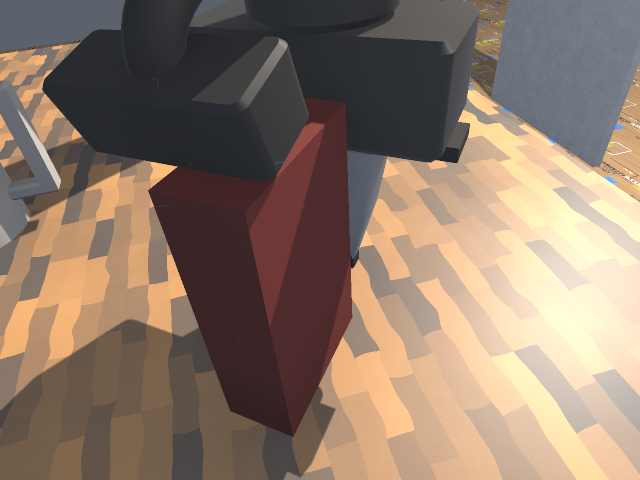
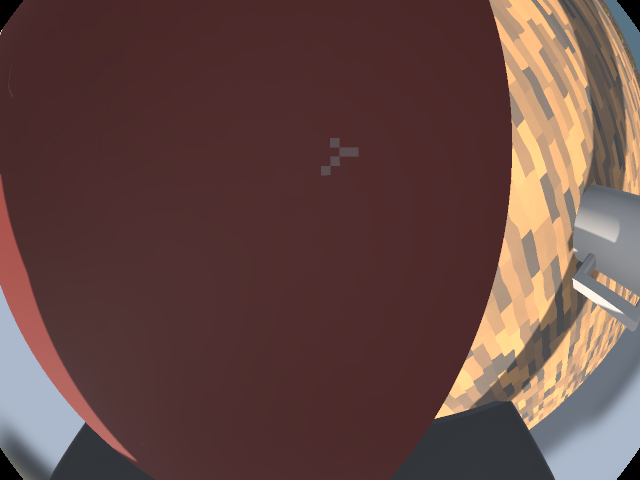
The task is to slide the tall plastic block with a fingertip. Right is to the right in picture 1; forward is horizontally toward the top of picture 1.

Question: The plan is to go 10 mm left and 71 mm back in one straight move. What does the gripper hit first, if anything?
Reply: The tall plastic block
